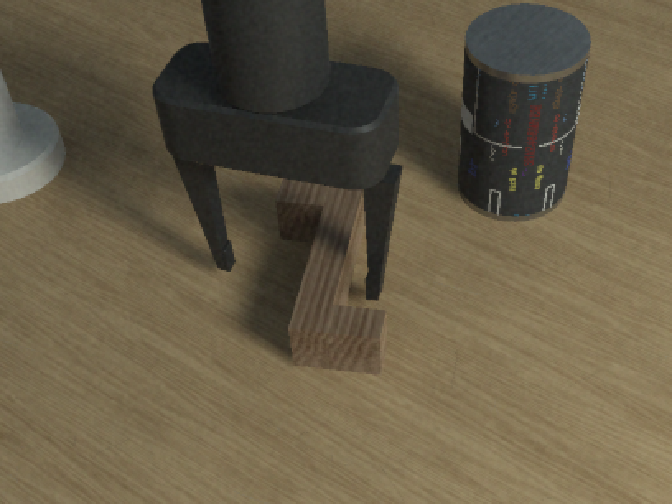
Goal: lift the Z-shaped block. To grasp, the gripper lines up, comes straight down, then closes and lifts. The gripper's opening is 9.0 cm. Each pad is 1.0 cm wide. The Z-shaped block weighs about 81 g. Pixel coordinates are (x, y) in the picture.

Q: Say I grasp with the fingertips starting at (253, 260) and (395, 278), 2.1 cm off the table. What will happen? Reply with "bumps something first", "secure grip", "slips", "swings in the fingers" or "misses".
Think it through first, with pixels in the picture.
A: Way in: clear.
The fingers overlap it by 1.1 cm from their tips.
Width at the pads: 2.1 cm
Once gripped, the pads press on it head-on.
Weight: about 81 g
Center of mass: (329, 272), 0.3 cm horizontally from the middle of where it's gripped
The pads can hold that.
Answer: secure grip
